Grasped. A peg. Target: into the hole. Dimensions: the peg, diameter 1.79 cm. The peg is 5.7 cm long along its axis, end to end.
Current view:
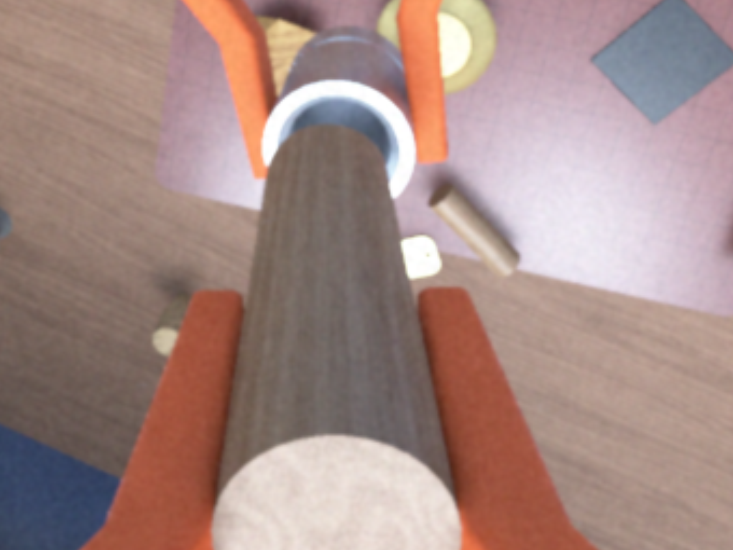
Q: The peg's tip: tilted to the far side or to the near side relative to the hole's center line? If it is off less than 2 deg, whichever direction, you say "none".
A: far side

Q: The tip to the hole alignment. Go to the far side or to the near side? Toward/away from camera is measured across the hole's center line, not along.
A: far side

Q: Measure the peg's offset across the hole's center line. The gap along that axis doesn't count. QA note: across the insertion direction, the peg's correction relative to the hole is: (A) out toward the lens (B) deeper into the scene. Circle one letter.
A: B

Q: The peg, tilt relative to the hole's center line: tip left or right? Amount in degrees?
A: 5 deg left

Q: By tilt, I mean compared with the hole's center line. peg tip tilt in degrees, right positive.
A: -5

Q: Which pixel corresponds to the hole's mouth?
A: (337, 151)

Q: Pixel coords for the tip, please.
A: (326, 181)

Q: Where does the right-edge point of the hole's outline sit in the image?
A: (389, 161)

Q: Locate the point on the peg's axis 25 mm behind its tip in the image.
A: (329, 280)

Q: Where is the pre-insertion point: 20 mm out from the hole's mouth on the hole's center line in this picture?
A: (327, 213)

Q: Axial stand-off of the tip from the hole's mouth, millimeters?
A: 21.0 mm

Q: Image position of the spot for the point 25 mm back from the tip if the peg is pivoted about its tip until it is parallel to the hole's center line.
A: (306, 289)

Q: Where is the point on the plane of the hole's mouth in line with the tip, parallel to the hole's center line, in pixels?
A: (338, 120)
